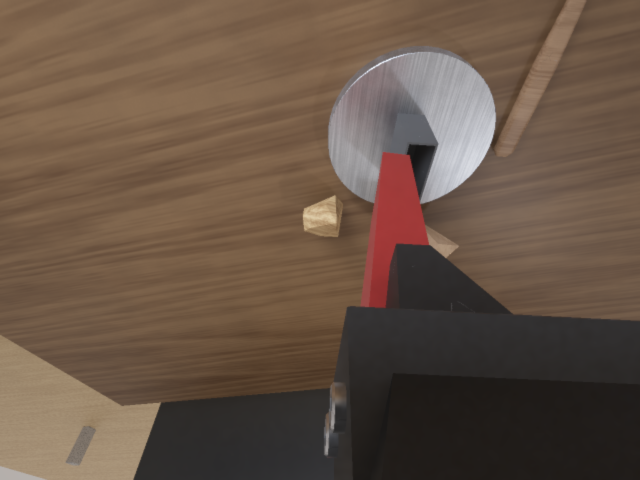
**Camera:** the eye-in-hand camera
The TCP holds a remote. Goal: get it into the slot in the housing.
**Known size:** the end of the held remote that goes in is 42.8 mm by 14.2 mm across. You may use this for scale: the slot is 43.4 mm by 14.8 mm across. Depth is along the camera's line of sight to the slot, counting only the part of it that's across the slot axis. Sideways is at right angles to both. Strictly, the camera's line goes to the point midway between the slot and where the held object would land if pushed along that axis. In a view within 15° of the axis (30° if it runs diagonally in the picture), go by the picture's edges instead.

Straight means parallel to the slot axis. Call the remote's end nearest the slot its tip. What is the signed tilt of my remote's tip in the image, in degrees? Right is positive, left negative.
3°
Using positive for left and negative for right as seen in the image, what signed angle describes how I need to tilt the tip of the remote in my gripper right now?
3°
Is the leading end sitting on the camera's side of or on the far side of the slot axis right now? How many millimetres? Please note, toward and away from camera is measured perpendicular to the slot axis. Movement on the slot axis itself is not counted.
6.0 mm to the camera's side
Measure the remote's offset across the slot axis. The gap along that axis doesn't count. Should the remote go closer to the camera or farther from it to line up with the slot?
Farther
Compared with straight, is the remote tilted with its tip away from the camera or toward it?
It's tilted with its tip away from the camera.
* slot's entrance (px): (413, 178)
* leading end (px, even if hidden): (389, 190)
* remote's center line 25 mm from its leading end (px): (388, 206)
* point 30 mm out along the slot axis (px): (422, 209)
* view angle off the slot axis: 35°
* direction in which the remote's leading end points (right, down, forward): [0.17, -0.45, 0.88]
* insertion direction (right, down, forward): [0.02, -0.69, 0.73]
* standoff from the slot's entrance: 13.7 mm
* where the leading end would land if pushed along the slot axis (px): (386, 177)
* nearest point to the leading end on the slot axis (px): (417, 191)
